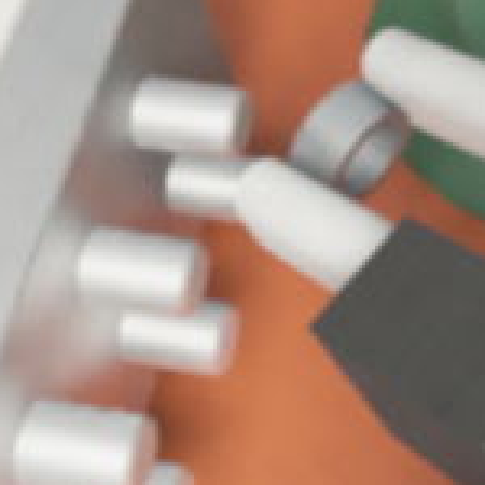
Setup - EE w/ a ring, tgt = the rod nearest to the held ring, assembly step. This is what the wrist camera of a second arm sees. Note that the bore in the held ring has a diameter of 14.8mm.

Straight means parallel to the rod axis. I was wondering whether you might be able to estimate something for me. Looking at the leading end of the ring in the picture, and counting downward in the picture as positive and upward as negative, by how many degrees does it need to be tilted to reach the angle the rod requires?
+26°
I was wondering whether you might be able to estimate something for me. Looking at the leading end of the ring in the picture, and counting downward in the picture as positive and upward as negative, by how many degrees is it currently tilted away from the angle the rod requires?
-26°
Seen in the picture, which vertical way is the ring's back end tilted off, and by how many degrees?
Down, 26°
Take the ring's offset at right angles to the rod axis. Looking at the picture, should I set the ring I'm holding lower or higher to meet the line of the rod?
lower
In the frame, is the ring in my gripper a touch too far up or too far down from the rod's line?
up
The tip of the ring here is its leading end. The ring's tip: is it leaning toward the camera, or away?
away
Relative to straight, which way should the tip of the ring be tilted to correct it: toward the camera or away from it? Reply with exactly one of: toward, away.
toward
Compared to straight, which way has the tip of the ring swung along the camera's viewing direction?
Away from the camera
